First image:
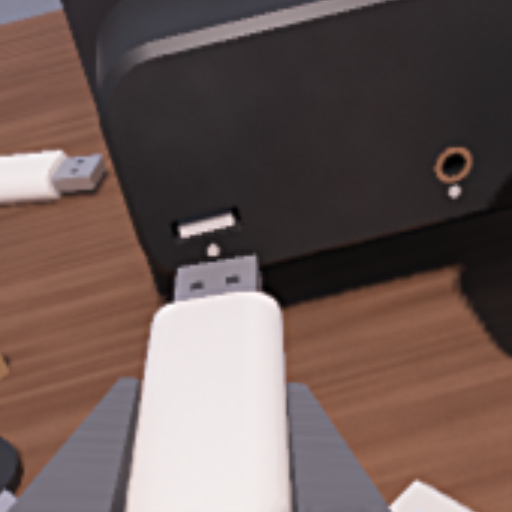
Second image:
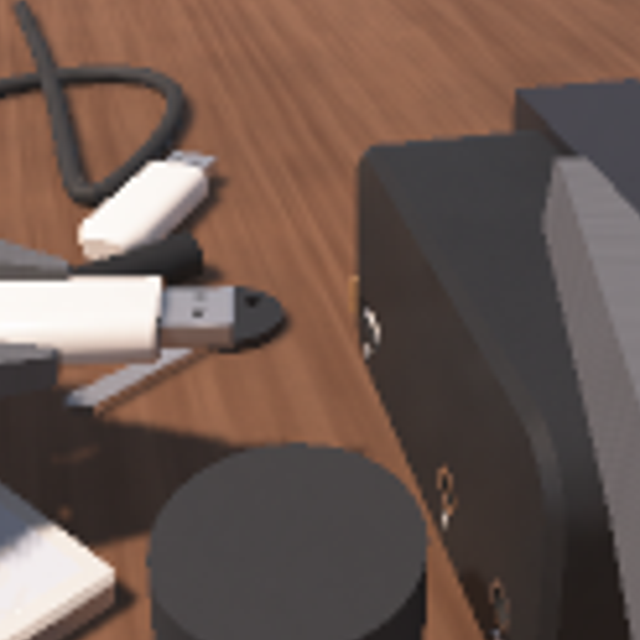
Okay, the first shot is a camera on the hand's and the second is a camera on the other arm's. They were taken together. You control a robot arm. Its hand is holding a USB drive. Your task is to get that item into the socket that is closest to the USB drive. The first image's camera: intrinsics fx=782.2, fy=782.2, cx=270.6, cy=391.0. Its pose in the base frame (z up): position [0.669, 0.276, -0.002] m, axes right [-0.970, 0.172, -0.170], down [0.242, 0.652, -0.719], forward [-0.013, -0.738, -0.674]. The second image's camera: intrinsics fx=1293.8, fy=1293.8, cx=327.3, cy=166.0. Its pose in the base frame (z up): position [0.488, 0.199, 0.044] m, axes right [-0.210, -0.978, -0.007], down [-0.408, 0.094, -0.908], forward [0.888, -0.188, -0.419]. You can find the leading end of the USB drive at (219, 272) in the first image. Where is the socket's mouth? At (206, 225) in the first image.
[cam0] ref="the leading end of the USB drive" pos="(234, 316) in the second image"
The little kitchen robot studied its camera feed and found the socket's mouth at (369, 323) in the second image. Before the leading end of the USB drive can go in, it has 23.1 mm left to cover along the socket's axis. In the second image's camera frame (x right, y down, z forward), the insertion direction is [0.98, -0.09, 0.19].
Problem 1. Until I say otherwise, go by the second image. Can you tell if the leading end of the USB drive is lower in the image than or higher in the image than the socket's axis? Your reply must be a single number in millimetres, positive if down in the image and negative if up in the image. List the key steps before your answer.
Tip at (234, 316), socket at (369, 323)
Gap along the axis ≈ 23.1 mm
Pushed straight in, it lands at (370, 300)
Its miss has a component of 23.2 px up in the image
Scale that way ≈ 5.95 px/mm
Offset = 23.2 / 5.95 = 3.9 mm
Answer: -3.9
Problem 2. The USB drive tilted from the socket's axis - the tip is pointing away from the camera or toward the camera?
toward
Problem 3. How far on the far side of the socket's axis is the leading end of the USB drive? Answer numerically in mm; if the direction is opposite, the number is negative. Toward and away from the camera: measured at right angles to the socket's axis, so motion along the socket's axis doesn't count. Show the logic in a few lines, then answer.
The second image: tip at (234, 316), socket at (369, 323)
The first image: tip at (219, 272), socket at (206, 225)
Let g be the gap along the axis, d the offset away from the second image's camera, and s the offset downward in the second image
s ≈ -3.9 mm
In the second image it looks 22.0 mm out along the axis: 0.98 g + 0.21 d = 22.0
In the first image it looks 0.4 mm across the axis (right is positive): -0.83 d + 0.56 s = 0.4
Solving: g = 23.1 mm, d = -3.1 mm
Answer: -3.1
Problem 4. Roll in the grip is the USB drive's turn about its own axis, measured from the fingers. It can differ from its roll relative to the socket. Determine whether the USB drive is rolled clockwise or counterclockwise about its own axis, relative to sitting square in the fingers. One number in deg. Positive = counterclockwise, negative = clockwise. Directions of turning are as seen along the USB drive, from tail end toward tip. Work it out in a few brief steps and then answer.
Across its tip, its midline runs from (233, 304) to (235, 327)
Square in the fingers, that would run from (233, 306) to (235, 325)
So it's rolled about 14° counterclockwise
Answer: 14
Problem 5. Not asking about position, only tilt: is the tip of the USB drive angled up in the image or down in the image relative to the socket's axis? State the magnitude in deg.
down, 5°
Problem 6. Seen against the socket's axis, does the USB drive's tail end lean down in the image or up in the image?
up
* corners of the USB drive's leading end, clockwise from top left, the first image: (177, 267), (256, 253), (261, 278), (184, 291)
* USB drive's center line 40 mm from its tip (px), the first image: (209, 475)
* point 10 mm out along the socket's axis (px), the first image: (213, 255)
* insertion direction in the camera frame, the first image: [-0.17, -0.65, 0.74]
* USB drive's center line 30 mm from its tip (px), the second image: (51, 322)
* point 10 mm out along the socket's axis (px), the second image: (312, 330)
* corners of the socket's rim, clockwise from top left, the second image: (361, 293), (378, 330), (378, 354), (361, 317)
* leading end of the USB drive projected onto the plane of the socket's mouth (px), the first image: (203, 200)
